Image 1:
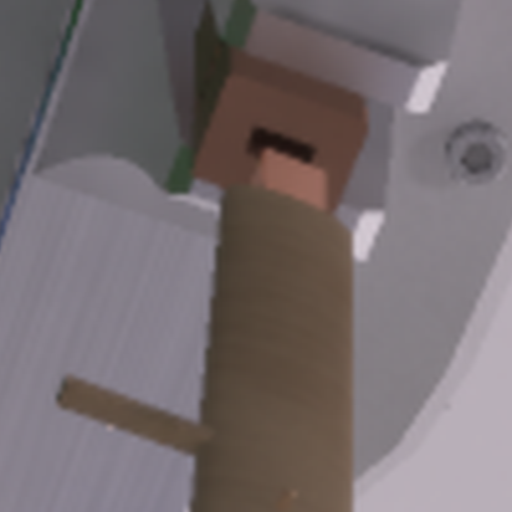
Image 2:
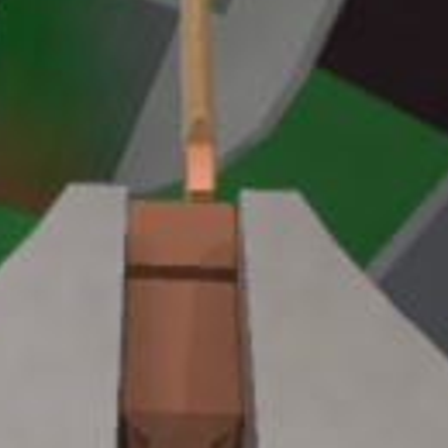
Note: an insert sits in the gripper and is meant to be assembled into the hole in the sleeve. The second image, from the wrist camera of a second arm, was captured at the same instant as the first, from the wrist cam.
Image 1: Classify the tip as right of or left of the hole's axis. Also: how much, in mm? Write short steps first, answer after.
Tip at (290, 171), hole at (280, 150)
Gap along the axis ≈ 6.5 mm
Pushed straight in, it lands at (288, 127)
Its miss has a component of 8.7 px right
Scale that way ≈ 17.41 px/mm
Offset = 8.7 / 17.41 = 0.5 mm
So: 0.5 mm right
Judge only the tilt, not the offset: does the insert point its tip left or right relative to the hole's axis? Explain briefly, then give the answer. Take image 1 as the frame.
Tip at (290, 171)
30 mm back along its center line: (278, 405)
If it were straight, that would be at (302, 415)
The difference has a component of 24.4 px left
At about 21.05 px/mm, that's 24.4 / 21.05 = 1.2 mm
Its back end leans asin(1.2 / 30) = 2° that way, so its tip points right
So: Right
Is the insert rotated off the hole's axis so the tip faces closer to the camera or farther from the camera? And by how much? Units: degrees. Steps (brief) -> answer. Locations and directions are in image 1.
If it were straight, the insert would be seen about 22° from end-on
It's seen about 21° from end-on
Its back end leans 22 - 21 = 1° closer to the camera, so its tip points farther from the camera
So: 1 degree farther
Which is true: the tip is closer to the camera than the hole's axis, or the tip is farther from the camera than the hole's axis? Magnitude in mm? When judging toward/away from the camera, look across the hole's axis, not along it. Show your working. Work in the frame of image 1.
Image 1: tip at (290, 171), hole at (280, 150)
Image 2: tip at (199, 212), hole at (178, 262)
Let g be the gap along the axis, d the offset away from image 1's camera, and s the offset to the right in image 1
s ≈ 0.5 mm
In image 1 it looks 1.2 mm out along the axis: 0.37 g + 0.93 d = 1.2
In image 2 it looks 3.3 mm out along the axis: 0.52 g + 0.37 d + 0.77 s = 3.3
Solving: g = 6.5 mm, d = -1.3 mm
So: 1.3 mm closer
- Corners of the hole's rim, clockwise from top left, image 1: (254, 125), (317, 147), (306, 175), (243, 153)
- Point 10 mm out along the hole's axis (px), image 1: (283, 219)
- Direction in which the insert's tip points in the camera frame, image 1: [0.03, -0.57, 0.82]
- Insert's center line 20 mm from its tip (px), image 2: (197, 87)
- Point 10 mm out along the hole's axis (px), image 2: (178, 185)
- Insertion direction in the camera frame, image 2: [0.00, 0.59, -0.81]
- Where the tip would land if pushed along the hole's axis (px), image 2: (200, 264)
